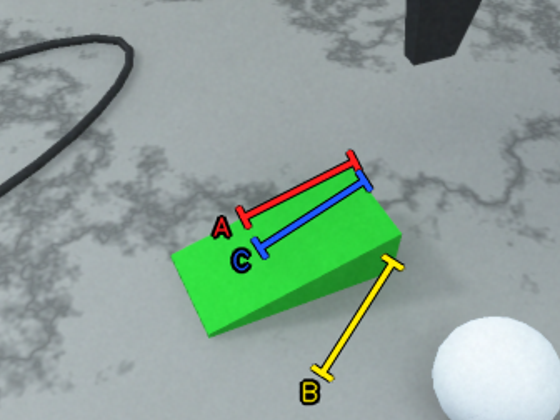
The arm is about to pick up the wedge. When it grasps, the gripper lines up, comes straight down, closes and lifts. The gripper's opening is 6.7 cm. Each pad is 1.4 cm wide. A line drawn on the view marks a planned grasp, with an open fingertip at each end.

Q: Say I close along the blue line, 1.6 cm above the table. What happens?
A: It slips out of the fingers as they lift.
